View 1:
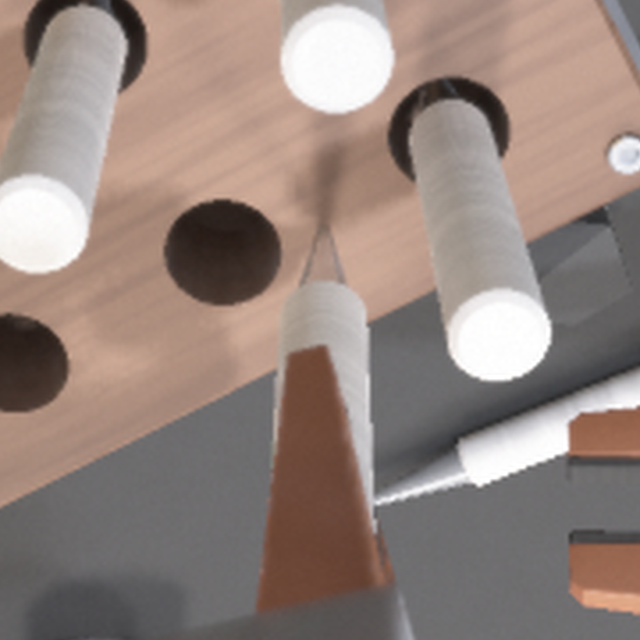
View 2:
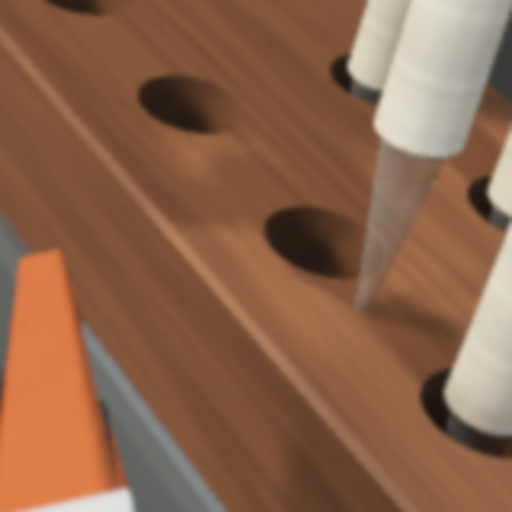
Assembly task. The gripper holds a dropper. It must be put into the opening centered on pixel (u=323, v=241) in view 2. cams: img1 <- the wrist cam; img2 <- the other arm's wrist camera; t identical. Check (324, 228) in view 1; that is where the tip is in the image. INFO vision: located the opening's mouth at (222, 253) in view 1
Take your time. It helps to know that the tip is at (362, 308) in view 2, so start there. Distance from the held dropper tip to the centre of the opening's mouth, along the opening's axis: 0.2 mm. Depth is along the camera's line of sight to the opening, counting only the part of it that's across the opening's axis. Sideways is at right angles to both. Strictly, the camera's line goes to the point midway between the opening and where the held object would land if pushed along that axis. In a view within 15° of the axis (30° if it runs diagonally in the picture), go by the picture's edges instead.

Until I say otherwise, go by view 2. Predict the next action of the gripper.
Shift the dropper 7 mm to the left and 11 mm further from the camera. Then push it straight in.
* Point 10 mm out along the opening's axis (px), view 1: (221, 289)
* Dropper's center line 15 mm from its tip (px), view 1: (323, 283)
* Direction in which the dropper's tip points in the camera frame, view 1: [0.04, -0.48, 0.88]
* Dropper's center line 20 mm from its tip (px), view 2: (409, 161)
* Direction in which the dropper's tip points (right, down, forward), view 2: [-0.14, 0.83, 0.54]
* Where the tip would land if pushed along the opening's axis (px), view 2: (361, 309)
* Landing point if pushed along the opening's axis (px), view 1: (323, 228)
